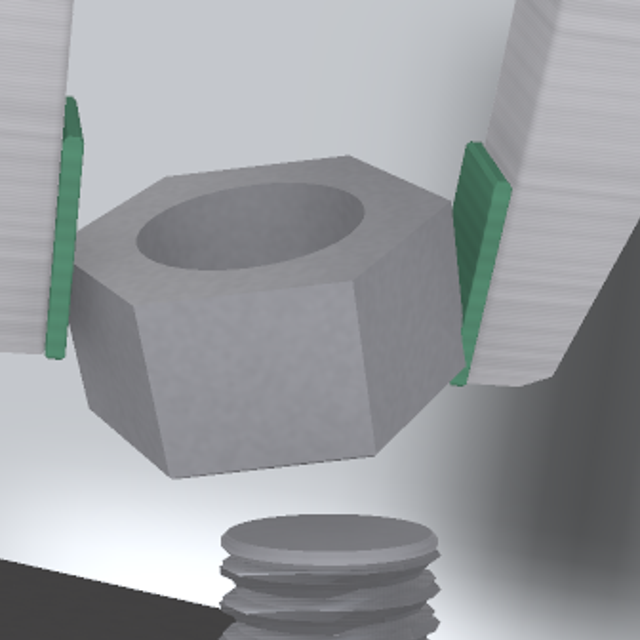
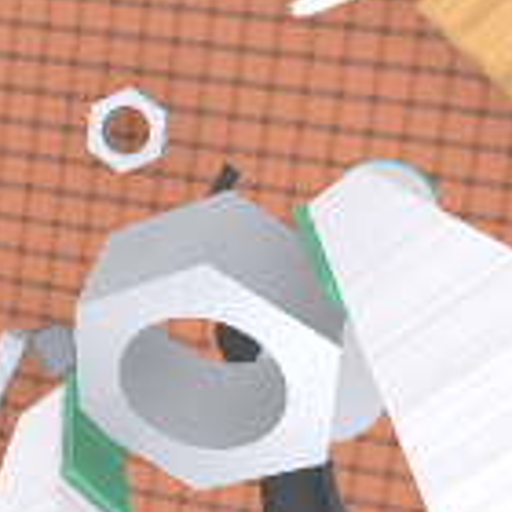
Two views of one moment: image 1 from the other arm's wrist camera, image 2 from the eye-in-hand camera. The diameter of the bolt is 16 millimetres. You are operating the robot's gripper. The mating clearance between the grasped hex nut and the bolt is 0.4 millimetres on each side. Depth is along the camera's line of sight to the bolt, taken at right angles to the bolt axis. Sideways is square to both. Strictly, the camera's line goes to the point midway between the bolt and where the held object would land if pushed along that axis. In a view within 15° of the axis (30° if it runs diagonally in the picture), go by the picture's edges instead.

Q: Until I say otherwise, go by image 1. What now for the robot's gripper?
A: Tilt the grasped hex nut's rear end 8° to the right and 20° away from the viewer, pivoting on its leading end. Shift the grasped hex nut 3.8 mm to the right and 14.0 mm toward the viewer. Then guide it straight on.
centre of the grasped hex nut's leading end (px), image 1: [278, 390]
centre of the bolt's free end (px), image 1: [329, 531]
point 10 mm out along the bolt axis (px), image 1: [329, 390]
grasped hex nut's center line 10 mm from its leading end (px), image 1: [258, 270]
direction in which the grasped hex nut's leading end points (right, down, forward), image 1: [0.10, 0.84, 0.54]
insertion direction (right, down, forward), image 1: [-0.01, 0.98, 0.21]
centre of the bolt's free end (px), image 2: [320, 381]
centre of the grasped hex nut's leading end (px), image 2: [224, 303]
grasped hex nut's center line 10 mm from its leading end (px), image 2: [207, 362]
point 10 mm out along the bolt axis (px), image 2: [308, 411]
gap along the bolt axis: 8.6 mm
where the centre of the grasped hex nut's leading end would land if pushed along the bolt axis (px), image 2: [239, 284]
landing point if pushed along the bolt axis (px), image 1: [279, 499]

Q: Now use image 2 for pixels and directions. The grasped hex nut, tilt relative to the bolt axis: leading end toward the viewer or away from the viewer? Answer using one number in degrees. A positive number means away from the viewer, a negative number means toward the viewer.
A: -19

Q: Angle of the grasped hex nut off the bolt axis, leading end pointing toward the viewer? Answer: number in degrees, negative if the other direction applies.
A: +19
